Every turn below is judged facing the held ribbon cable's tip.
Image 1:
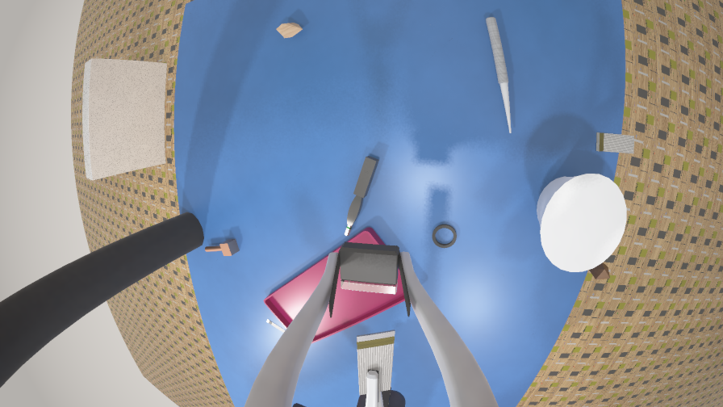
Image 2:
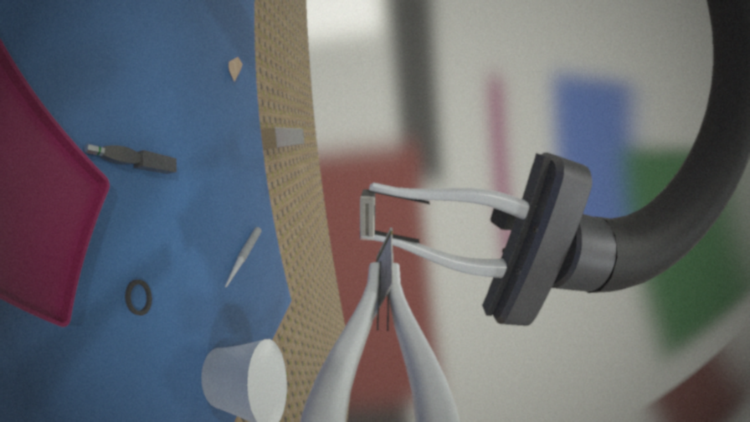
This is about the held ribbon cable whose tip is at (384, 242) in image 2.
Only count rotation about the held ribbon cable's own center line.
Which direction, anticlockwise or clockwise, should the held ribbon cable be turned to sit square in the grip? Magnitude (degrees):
Clockwise, 22.5 deg

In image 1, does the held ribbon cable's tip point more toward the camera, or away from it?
Toward
